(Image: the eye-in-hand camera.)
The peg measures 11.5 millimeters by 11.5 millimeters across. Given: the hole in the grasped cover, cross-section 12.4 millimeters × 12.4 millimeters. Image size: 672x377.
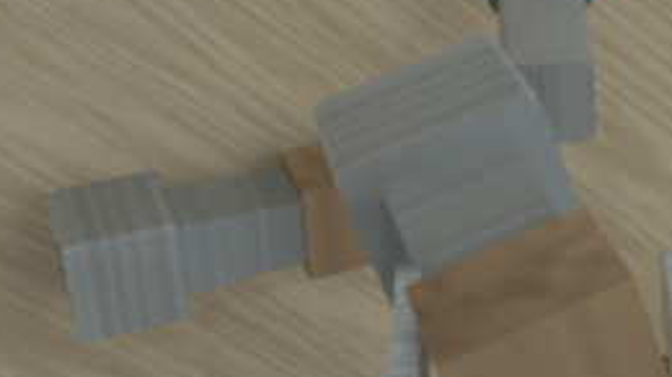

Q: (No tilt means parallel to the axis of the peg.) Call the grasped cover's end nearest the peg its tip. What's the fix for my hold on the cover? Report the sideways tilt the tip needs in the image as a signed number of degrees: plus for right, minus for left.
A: 13°

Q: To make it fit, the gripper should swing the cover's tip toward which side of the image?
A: Right

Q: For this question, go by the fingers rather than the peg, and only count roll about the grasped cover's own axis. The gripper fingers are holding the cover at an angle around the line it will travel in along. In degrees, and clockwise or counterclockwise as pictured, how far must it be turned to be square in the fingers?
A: 16 degrees, clockwise

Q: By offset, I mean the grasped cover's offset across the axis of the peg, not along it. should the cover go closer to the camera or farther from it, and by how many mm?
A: closer to the camera, 3.9 mm

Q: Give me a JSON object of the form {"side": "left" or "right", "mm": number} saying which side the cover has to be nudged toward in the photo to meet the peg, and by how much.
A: {"side": "right", "mm": 13.9}

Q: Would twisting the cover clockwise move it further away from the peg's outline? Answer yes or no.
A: No

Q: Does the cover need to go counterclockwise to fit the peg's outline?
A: No

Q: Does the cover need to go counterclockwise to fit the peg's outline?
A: No

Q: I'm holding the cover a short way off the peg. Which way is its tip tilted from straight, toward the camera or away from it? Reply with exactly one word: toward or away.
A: away

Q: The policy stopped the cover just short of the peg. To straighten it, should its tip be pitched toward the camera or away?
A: Its tip should be pitched toward the camera.

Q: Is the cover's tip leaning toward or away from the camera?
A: It's leaning away from the camera.
